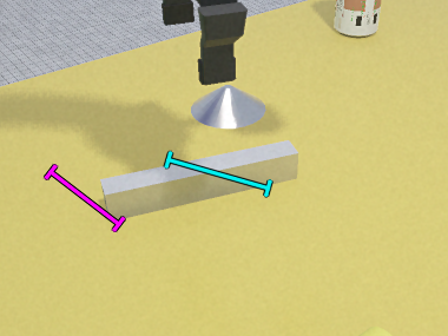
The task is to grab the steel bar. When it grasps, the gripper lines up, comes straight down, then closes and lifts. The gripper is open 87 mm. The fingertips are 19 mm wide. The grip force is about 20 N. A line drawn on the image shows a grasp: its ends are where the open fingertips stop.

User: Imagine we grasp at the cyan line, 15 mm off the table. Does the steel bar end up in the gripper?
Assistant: Yes
